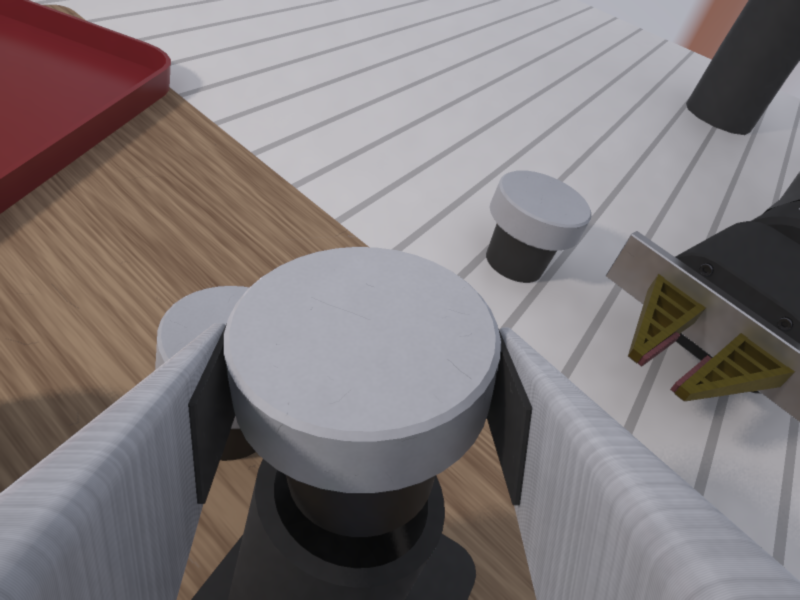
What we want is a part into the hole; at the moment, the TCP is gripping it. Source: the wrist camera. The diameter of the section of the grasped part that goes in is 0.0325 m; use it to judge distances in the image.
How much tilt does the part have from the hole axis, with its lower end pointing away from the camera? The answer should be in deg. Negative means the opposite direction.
4
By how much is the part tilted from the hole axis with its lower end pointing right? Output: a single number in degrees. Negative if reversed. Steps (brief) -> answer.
Lower end at (361, 469)
30 mm back along its center line: (363, 368)
If it were straight, that would be at (400, 371)
The difference has a component of 35.4 px left
At about 5.7 px/mm, that's 35.4 / 5.7 = 6.2 mm
Its tail end leans asin(6.2 / 30) = 12° that way, so its lower end points right
So: 12
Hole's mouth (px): (352, 492)
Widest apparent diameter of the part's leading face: 146 px
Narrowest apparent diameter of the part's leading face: 123 px
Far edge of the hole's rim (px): (375, 435)
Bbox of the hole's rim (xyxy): [273, 428, 428, 568]
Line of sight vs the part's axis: 35°
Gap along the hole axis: 7.9 mm
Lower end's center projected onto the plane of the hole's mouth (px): (352, 491)
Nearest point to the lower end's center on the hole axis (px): (361, 471)
